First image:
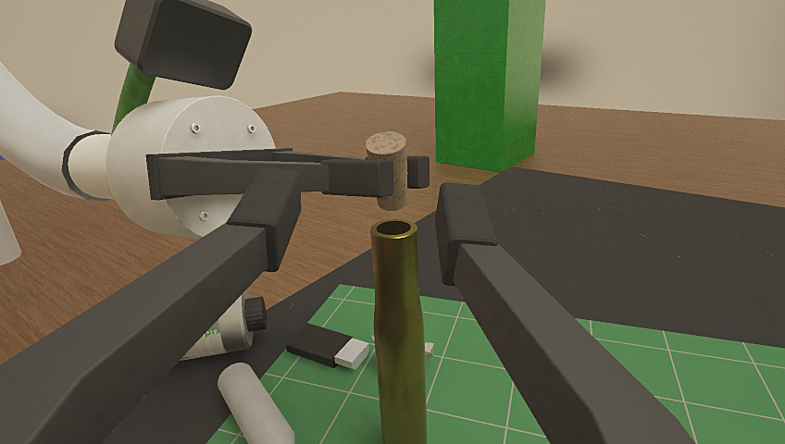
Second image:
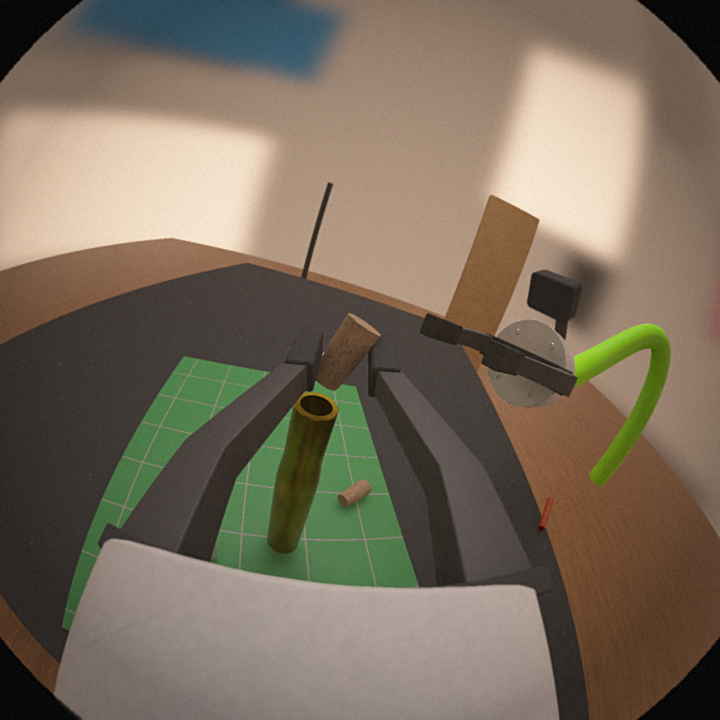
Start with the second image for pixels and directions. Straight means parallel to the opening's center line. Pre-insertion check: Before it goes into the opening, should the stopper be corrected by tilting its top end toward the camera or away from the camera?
Its top end should be tilted 8° toward the camera.

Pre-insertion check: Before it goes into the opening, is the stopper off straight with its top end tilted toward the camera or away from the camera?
Its top end is tilted 8° away from the camera.

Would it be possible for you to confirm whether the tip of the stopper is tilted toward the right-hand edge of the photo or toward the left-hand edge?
It is tilted toward the left-hand edge.

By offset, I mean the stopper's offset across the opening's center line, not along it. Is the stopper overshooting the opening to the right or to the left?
right
